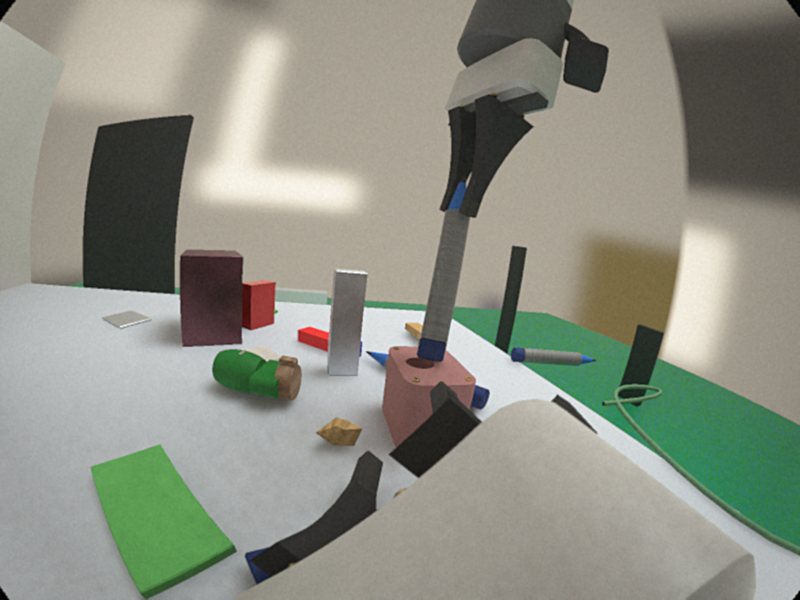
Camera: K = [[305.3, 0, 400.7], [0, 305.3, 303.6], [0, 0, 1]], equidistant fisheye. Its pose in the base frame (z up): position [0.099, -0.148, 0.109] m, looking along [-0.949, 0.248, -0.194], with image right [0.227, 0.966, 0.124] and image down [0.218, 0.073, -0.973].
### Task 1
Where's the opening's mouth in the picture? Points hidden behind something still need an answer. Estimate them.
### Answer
(420, 362)
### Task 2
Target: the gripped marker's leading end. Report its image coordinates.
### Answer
(429, 359)
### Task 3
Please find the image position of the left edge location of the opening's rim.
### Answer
(405, 360)
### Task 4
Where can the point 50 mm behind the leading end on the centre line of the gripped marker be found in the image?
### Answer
(446, 276)
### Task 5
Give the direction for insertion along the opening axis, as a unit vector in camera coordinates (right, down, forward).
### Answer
[-0.12, 0.97, 0.19]
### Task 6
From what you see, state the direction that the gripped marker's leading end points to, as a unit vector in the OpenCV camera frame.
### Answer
[-0.20, 0.98, -0.06]
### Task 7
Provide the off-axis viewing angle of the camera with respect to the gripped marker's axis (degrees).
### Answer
85°
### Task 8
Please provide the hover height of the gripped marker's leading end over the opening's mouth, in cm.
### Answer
0.23 cm
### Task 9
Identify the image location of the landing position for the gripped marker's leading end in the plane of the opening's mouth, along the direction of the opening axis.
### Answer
(429, 362)
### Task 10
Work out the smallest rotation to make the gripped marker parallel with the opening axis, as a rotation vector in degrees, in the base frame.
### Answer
[8, 13, 0]
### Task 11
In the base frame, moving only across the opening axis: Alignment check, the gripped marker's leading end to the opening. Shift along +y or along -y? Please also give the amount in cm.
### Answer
-y, 0.58 cm
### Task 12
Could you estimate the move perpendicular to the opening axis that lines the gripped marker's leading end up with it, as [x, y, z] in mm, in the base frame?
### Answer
[0.7, -5.8, 0.0]
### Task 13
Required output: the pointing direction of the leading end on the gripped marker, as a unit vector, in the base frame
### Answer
[0.23, -0.14, -0.96]
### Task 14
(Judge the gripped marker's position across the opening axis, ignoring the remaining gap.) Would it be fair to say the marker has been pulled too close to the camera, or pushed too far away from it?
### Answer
pushed
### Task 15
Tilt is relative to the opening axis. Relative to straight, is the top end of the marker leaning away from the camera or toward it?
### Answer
It leans 15 degrees away from the camera.
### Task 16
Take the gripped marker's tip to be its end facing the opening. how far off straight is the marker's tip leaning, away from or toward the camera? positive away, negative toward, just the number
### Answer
-15°
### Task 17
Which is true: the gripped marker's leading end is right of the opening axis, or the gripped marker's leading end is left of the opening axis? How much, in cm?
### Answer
right, 0.51 cm
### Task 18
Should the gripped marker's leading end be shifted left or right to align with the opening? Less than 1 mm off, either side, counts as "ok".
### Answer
left
